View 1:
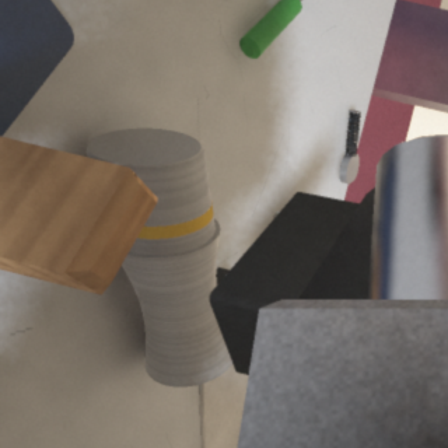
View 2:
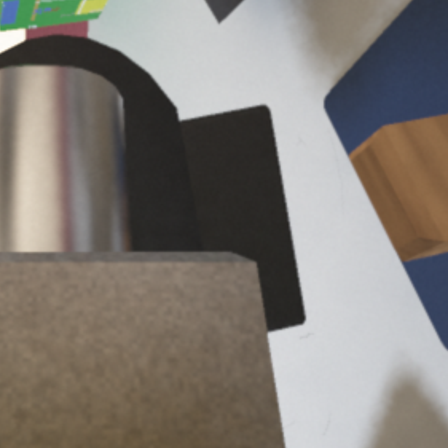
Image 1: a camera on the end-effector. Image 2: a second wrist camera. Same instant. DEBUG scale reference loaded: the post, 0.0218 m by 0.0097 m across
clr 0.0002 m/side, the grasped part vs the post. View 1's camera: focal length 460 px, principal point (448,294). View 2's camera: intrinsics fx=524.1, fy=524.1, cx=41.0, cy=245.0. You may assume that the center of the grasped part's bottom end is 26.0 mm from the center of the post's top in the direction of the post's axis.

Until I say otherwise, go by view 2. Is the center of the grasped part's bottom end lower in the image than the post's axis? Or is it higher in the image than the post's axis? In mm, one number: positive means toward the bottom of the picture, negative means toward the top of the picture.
-1.1

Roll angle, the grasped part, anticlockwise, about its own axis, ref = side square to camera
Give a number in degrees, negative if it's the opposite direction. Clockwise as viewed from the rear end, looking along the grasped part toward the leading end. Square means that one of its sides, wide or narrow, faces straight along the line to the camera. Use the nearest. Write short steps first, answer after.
Across its leading end, its midline runs from (237,115) to (271,313)
Square to the camera, that would run from (232,118) to (276,315)
So it's rolled about 6° clockwise
So: -6

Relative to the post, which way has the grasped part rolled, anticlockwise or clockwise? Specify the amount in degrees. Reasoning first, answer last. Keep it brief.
Across its leading end, its midline runs from (237,115) to (271,313)
Matched to the post, that would run from (220,131) to (293,312)
So it's rolled about 24° clockwise
So: Clockwise, 24°

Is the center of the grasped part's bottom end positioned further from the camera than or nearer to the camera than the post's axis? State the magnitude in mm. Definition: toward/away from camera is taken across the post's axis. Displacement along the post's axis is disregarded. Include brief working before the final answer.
View 2: leading end at (254,216), post at (382,196)
View 1: leading end at (268,277), post at (126,234)
Let g be the gap along the axis, d the offset away from view 2's camera, and s the offset downward in view 2
s ≈ -1.1 mm
In view 2 it looks 17.0 mm out along the axis: 0.75 g + 0.66 d = 17.0
In view 1 it looks 22.9 mm out along the axis: 0.8 g - 0.47 d - 0.37 s = 22.9
Solving: g = 25.9 mm, d = -3.7 mm
So: Nearer, 3.7 mm

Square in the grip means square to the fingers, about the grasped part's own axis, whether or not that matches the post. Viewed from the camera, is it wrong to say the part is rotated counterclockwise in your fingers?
Yes

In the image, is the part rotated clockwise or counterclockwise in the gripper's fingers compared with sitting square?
clockwise

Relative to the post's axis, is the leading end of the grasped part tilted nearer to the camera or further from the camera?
Nearer

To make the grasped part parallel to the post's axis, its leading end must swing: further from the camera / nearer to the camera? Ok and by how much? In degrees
Further, 4°
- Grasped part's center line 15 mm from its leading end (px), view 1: (345,293)
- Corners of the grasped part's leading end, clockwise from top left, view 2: (210,126), (270,101), (308,326), (242,303)
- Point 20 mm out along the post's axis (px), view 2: (276,218)
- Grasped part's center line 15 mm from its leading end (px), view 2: (163,235)
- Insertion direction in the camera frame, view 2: [0.97, -0.19, 0.14]
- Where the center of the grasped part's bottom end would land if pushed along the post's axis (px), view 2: (398,186)
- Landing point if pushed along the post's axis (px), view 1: (137,244)

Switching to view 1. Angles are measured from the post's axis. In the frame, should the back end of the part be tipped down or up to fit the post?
down

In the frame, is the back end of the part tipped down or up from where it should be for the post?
up

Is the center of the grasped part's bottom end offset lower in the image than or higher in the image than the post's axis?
Lower

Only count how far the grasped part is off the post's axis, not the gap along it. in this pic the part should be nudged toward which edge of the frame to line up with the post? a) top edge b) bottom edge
a
